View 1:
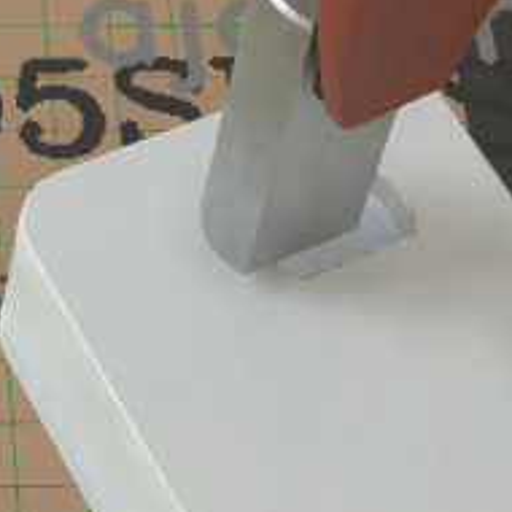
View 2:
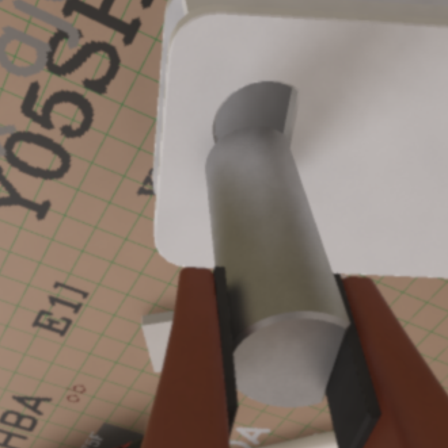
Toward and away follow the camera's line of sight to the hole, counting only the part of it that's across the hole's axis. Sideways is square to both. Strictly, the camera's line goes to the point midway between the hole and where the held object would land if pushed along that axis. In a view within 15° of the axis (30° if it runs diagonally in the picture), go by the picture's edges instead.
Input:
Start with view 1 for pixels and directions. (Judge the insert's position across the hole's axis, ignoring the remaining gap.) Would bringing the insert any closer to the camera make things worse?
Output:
Yes
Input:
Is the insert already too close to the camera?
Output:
Yes
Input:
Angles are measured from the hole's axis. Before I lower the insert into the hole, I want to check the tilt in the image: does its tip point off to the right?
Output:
Yes
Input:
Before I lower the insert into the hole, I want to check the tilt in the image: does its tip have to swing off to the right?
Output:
No
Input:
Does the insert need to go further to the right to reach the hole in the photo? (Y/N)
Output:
Y
